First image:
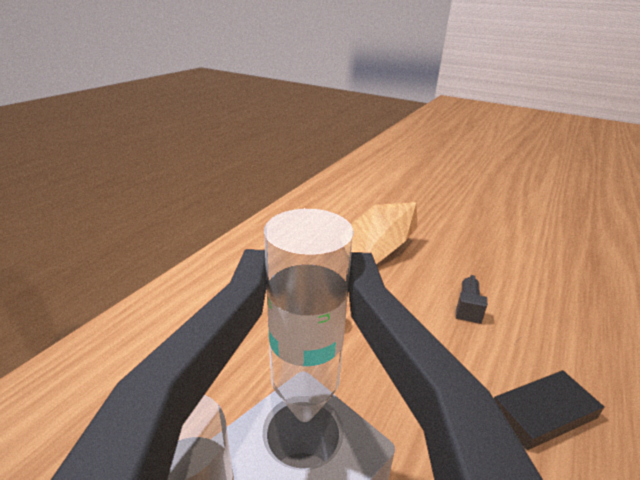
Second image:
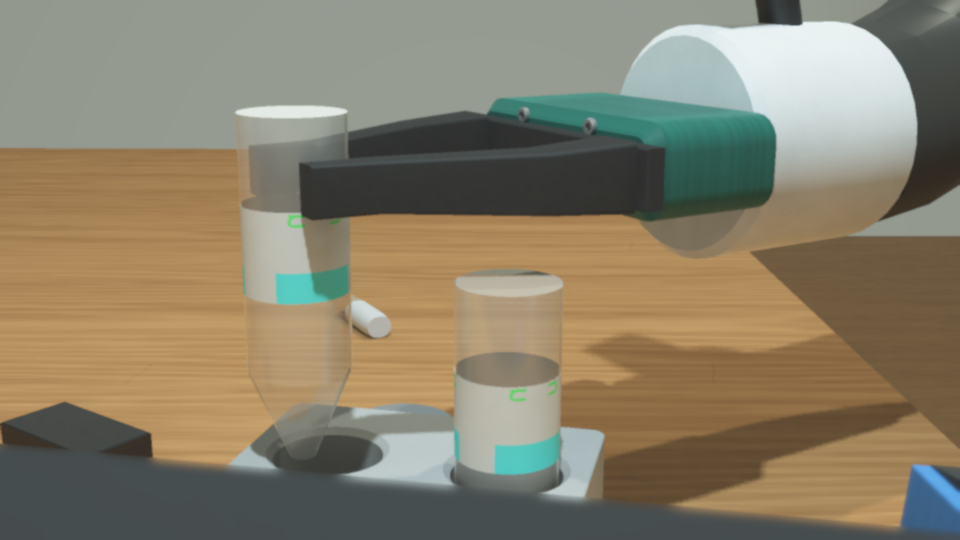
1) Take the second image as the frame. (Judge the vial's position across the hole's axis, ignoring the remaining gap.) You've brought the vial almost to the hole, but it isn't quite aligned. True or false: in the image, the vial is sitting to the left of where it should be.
True

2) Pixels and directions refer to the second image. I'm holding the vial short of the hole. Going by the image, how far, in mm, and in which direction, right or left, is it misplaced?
6.9 mm, left

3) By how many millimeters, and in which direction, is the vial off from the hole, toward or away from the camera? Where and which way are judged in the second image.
2.3 mm toward the camera

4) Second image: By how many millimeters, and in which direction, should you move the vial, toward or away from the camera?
2.3 mm away from the camera

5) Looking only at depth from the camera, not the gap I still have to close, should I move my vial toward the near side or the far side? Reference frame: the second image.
Toward the far side.
